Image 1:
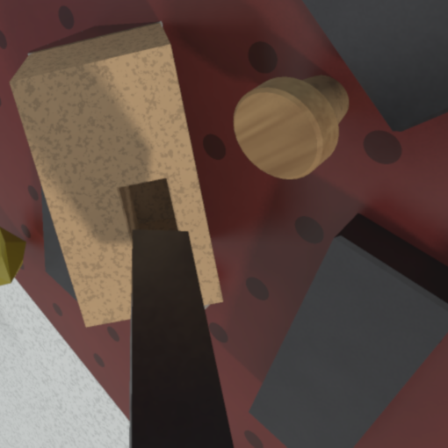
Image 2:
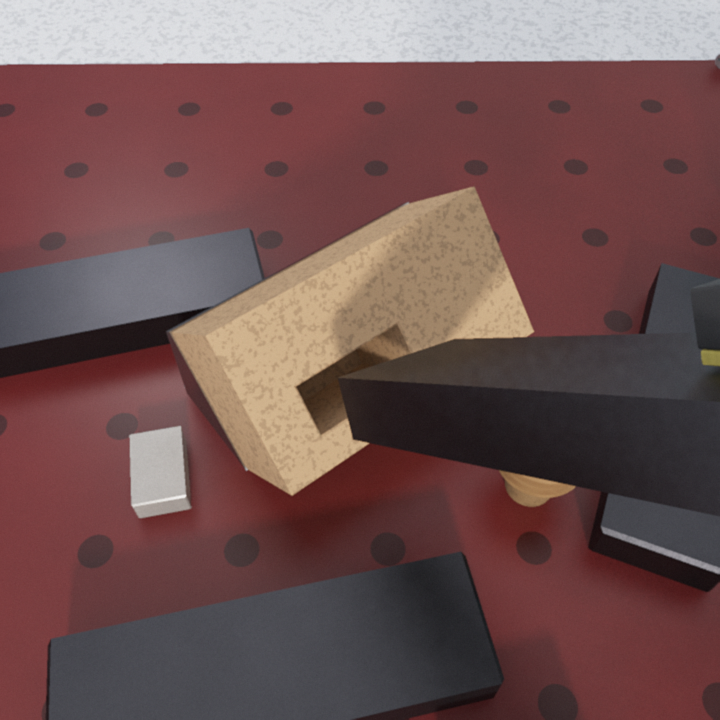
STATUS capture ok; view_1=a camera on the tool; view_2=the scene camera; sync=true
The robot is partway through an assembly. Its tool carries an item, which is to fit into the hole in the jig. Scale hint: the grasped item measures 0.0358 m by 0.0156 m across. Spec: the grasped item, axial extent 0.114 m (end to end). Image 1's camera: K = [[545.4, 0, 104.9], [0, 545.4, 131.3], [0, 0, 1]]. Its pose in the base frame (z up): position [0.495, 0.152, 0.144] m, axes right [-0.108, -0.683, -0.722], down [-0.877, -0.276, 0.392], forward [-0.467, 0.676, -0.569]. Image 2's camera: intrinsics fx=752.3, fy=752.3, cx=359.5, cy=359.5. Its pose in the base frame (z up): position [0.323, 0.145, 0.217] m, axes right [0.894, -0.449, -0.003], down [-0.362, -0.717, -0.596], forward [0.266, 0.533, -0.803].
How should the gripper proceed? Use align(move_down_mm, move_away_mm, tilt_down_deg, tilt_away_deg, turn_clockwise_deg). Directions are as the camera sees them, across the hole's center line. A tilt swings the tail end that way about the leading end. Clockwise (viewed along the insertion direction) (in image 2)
align(-0.3, 1.7, 3, -3, -14)

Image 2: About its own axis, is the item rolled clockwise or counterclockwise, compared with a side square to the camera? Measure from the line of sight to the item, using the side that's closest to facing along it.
counterclockwise
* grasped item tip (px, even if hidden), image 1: (158, 284)
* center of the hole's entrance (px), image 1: (154, 230)
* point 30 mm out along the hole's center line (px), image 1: (160, 284)
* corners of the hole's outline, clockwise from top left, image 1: (118, 188), (166, 178), (187, 270), (142, 279)
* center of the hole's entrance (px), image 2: (360, 378)
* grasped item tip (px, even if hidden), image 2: (403, 387)
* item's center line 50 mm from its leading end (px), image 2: (543, 397)
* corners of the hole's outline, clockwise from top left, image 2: (296, 386), (398, 323), (420, 371), (321, 435)
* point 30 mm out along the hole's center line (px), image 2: (414, 387)
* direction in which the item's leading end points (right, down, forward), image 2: [-0.49, -0.01, 0.87]
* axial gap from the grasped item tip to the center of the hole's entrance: 27.4 mm
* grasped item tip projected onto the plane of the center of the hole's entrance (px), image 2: (355, 378)
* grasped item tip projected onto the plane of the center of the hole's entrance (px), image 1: (152, 235)

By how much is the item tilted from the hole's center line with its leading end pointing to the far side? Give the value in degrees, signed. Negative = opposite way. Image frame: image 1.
4

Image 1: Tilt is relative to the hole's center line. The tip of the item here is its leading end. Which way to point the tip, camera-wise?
Toward the camera.

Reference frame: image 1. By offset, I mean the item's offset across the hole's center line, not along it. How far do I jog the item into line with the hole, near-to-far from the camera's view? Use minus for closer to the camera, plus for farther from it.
-1.6 mm

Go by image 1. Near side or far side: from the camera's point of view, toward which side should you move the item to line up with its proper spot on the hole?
Near side
